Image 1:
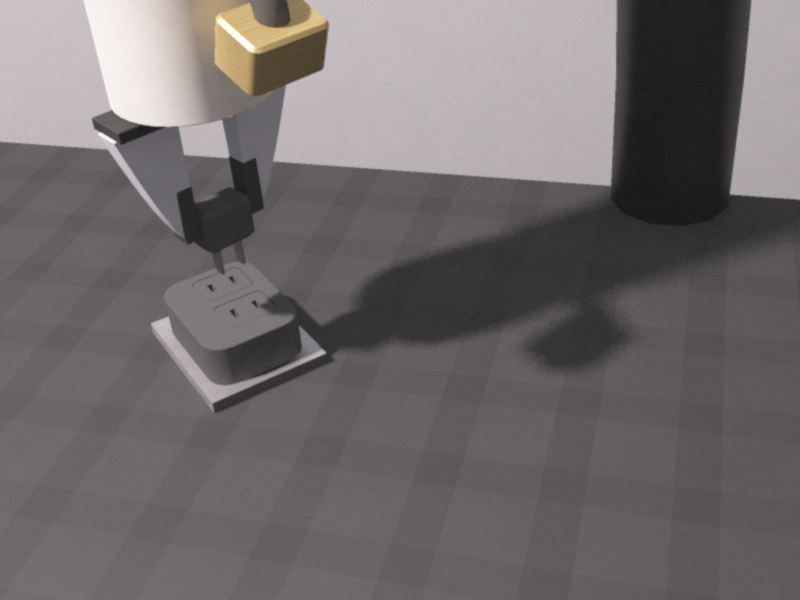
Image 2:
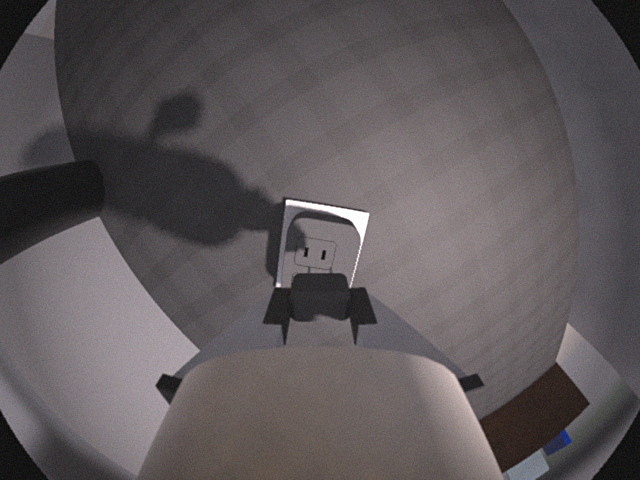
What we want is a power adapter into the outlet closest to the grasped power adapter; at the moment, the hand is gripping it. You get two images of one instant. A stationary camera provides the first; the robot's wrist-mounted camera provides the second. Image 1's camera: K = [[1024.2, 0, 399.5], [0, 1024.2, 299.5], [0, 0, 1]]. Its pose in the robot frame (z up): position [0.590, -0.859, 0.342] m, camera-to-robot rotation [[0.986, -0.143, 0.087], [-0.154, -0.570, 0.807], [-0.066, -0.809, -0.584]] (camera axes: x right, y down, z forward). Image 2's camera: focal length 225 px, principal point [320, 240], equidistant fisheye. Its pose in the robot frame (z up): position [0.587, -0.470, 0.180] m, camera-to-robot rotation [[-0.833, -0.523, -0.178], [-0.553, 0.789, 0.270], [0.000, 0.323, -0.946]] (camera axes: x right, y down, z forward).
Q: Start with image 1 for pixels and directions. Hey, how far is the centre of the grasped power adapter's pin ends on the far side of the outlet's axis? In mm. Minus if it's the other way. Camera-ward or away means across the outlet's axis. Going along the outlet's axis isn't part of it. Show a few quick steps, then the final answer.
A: Image 1: tip at [231, 267], outlet at [245, 308]
Image 2: tip at [320, 271], outlet at [314, 253]
Let g be the gap along the axis, d the offset away from image 1's camera, and s the offset to the right in image 1
s ≈ -3.3 mm
In image 1 it looks 21.8 mm out along the axis: 0.82 g + 0.57 d = 21.8
In image 2 it looks 10.5 mm out along the axis: 0.38 g + 0.83 d - 0.4 s = 10.5
Solving: g = 27.7 mm, d = -1.6 mm
=> -1.6
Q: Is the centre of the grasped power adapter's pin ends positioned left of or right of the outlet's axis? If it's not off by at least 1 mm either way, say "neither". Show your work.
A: Tip at [231, 267], outlet at [245, 308]
Gap along the axis ≈ 27.8 mm
Pushed straight in, it lands at [239, 311]
Its miss has a component of 6.3 px left
Scale that way ≈ 1.94 px/mm
Offset = 6.3 / 1.94 = 3.2 mm
=> Left
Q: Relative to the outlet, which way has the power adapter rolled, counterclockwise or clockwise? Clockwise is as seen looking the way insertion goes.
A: Counterclockwise
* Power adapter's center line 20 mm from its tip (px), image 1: [224, 234]
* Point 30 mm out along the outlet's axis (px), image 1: [236, 261]
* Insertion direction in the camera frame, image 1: [0.07, 0.81, 0.58]
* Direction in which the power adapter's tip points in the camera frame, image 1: [0.07, 0.81, 0.59]
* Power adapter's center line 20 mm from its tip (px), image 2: [320, 288]
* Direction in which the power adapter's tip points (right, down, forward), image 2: [0.00, -0.32, 0.95]
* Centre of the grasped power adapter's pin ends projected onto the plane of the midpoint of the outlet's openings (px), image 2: [320, 253]
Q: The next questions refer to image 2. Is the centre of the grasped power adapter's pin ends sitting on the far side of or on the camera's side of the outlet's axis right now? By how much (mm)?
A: 0.1 mm to the far side
